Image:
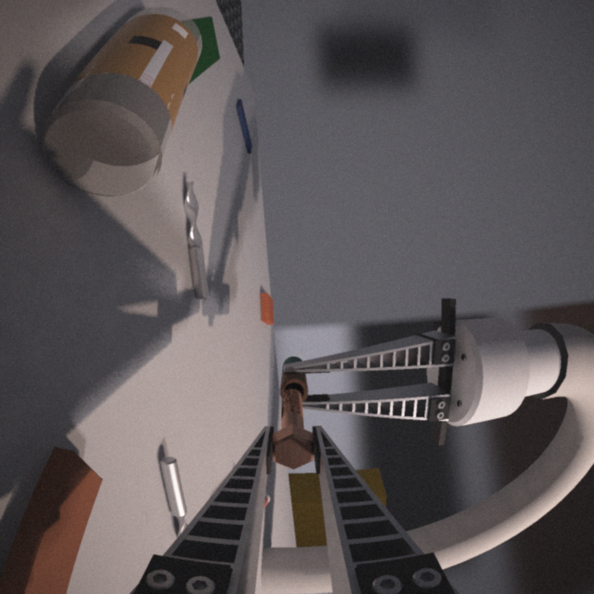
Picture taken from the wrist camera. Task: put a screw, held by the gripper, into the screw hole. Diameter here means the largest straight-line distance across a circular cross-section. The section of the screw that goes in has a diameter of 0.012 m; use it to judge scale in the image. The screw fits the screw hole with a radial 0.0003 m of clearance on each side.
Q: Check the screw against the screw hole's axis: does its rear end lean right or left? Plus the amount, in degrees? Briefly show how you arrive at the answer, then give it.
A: Leading end at (291, 396)
50 mm back along its center line: (293, 445)
If it were straight, that would be at (291, 432)
The difference has a component of 1.4 px right
At about 2.16 px/mm, that's 1.4 / 2.16 = 0.6 mm
Its rear end leans asin(0.6 / 50) = 1° that way, so its leading end points left
Answer: right, 1°
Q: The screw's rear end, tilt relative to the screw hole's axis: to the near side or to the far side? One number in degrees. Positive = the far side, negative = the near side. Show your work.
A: Leading end at (291, 396)
50 mm back along its center line: (293, 445)
If it were straight, that would be at (291, 432)
The difference has a component of 14.0 px to the far side
At about 1.87 px/mm, that's 14.0 / 1.87 = 7.5 mm
Its rear end leans asin(7.5 / 50) = 9° that way, so its leading end points to the near side
Answer: 9
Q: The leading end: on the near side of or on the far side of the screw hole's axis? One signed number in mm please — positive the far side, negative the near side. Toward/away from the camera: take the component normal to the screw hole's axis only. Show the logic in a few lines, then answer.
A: Leading end at (291, 396), screw hole at (294, 392)
Gap along the axis ≈ 8.4 mm
Pushed straight in, it lands at (291, 392)
Its miss has a component of 0.5 px to the far side
Scale that way ≈ 1.49 px/mm
Offset = 0.5 / 1.49 = 0.3 mm
Answer: 0.3
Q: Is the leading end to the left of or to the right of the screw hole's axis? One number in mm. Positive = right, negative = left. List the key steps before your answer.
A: Leading end at (291, 396), screw hole at (294, 392)
Gap along the axis ≈ 8.4 mm
Pushed straight in, it lands at (291, 392)
Its miss has a component of 2.4 px left
Scale that way ≈ 1.59 px/mm
Offset = 2.4 / 1.59 = 1.5 mm
Answer: -1.5
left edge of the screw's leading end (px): (282, 397)
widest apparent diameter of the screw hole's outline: 20 px
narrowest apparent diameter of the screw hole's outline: 19 px
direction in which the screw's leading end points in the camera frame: [-0.01, -0.18, 0.98]
